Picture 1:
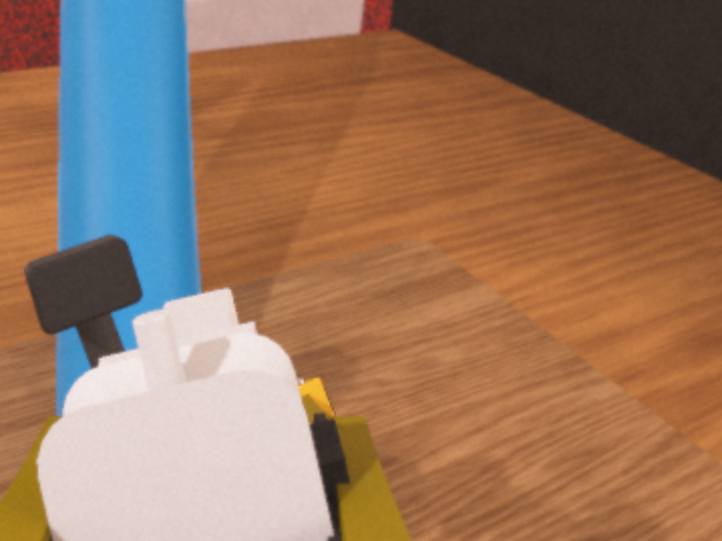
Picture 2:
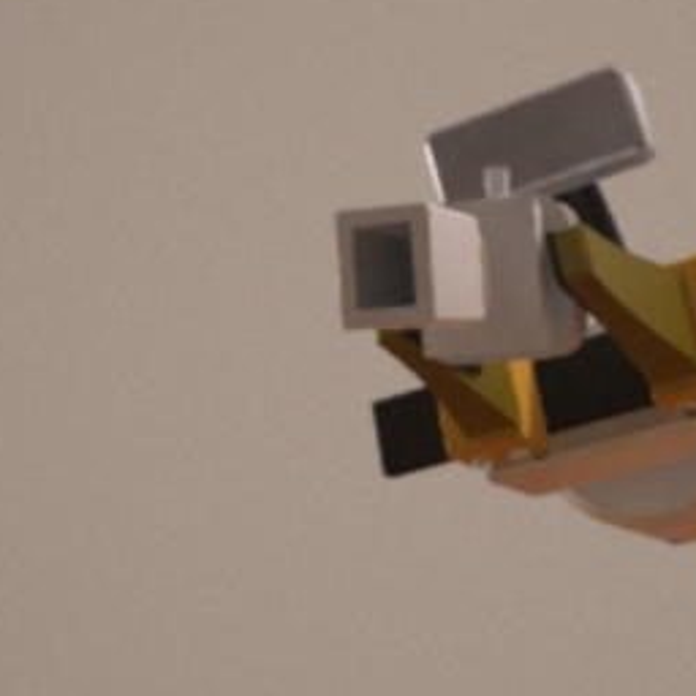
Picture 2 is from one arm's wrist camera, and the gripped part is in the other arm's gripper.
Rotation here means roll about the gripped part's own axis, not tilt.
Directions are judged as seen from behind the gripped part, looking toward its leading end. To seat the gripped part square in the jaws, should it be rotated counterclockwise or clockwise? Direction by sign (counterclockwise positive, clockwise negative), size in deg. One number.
-13
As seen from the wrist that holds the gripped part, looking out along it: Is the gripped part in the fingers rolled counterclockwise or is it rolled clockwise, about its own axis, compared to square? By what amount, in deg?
13° counterclockwise
